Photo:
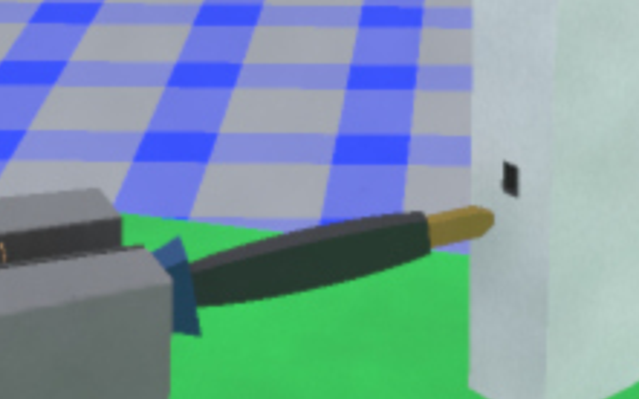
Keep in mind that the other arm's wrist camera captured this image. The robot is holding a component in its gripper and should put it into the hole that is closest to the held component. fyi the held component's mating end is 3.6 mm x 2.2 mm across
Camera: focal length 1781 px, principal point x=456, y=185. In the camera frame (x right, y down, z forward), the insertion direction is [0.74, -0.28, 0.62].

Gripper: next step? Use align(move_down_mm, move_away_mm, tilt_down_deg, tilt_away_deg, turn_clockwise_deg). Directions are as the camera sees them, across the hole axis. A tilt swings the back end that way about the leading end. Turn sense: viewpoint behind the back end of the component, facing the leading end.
align(-3.6, -2.5, 9, -25, -1)
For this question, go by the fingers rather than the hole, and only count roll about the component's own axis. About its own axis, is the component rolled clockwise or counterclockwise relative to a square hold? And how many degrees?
Unclear from this view: somewhere between 25 degrees clockwise and 12 degrees counterclockwise. I'd look again from closer, or from another side.
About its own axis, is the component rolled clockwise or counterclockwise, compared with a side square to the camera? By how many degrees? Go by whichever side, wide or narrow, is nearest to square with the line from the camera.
Can't tell exactly from this view: probably between 51 degrees clockwise and 14 degrees clockwise. I'd look again from closer, or from another side.
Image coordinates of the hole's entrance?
x=510, y=179
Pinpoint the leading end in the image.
x=493, y=217
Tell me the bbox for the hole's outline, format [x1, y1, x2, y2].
[503, 161, 518, 197]
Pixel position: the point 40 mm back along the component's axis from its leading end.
x=176, y=289
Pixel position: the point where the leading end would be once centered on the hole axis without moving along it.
x=494, y=186
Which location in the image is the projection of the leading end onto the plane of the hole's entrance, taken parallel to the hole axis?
x=509, y=210
